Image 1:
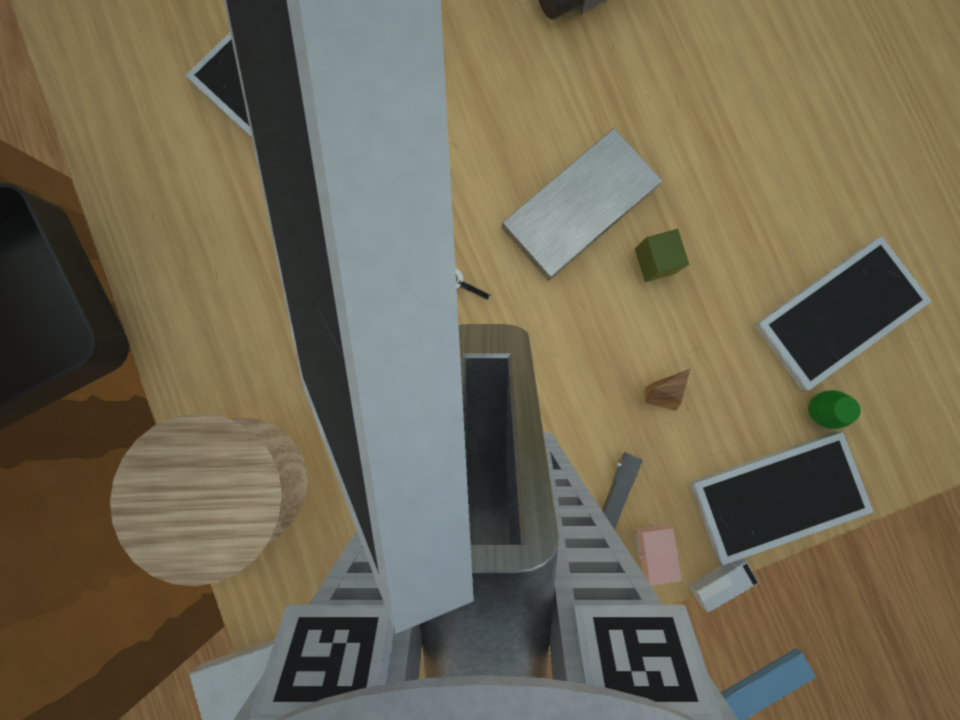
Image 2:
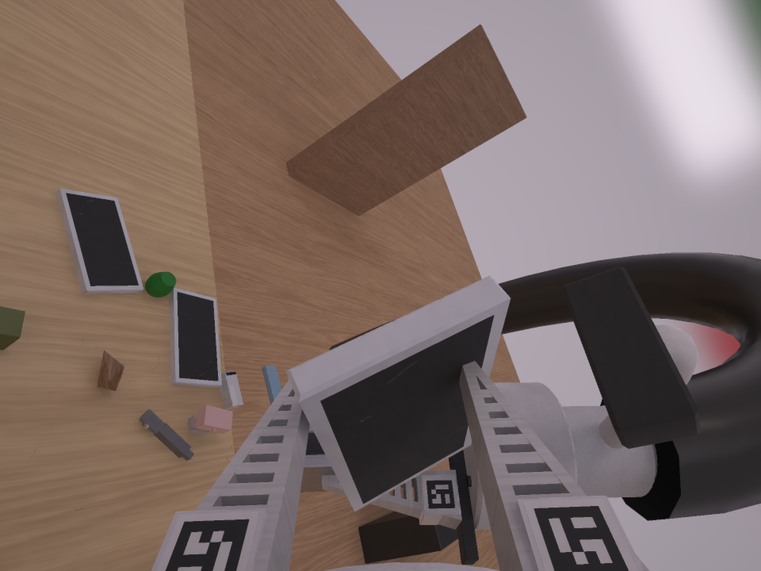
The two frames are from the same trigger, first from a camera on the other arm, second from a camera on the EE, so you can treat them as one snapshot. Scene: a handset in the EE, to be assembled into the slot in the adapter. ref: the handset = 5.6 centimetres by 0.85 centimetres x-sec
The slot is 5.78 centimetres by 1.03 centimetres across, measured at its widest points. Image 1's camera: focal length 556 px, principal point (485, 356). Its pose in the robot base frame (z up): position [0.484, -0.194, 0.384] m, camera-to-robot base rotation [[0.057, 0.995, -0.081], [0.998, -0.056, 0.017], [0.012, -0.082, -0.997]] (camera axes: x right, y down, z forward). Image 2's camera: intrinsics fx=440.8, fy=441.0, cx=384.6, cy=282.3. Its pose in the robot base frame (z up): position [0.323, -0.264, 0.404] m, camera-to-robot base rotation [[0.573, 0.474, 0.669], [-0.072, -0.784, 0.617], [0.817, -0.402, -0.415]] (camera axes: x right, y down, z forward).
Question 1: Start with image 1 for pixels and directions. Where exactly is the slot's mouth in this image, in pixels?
(486, 426)
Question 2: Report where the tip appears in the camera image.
(366, 470)
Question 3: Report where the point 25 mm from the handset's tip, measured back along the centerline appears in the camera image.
(340, 308)
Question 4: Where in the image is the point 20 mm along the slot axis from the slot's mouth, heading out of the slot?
(487, 336)
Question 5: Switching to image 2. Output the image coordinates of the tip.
(410, 468)
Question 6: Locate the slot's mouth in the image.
(350, 441)
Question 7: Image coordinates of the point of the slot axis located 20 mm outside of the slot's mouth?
(346, 424)
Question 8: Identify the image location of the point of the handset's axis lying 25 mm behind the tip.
(409, 449)
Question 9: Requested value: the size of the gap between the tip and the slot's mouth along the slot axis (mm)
12
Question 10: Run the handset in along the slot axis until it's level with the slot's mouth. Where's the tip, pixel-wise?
(409, 477)
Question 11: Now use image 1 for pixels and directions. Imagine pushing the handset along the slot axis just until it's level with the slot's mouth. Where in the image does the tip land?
(374, 531)
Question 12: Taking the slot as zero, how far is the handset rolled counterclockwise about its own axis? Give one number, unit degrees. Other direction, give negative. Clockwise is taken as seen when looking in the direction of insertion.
26
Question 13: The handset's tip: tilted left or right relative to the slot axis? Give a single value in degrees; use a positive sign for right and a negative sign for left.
1
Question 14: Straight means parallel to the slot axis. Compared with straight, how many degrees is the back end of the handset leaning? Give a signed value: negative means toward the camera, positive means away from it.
+2°
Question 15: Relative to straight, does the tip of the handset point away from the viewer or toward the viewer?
toward
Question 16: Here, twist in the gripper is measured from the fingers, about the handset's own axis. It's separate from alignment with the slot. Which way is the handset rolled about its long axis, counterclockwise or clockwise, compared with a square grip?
counterclockwise
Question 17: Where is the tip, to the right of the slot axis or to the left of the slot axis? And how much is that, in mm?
20 mm left
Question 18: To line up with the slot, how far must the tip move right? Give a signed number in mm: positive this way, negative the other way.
20
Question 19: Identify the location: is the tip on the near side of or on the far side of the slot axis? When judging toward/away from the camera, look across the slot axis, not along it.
near side
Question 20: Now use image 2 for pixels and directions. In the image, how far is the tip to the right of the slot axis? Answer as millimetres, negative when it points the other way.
26
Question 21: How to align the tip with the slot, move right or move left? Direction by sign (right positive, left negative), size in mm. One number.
-26
